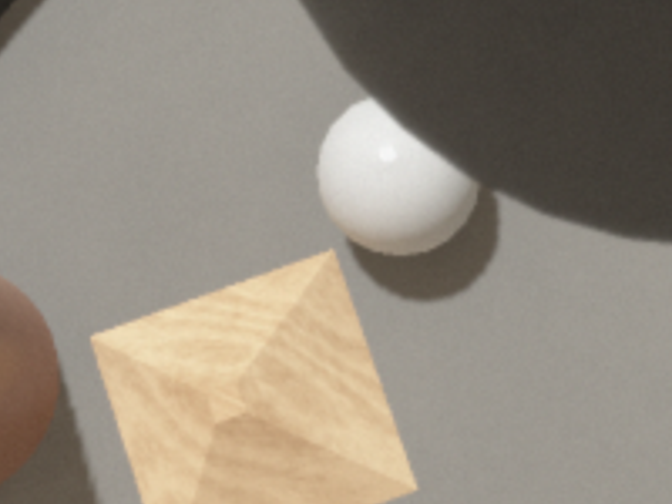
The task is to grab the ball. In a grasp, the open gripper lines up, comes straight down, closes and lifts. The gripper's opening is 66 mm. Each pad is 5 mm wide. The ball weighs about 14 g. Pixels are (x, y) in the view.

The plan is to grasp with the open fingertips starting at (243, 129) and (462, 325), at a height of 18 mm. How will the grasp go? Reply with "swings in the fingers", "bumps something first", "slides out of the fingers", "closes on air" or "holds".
slides out of the fingers
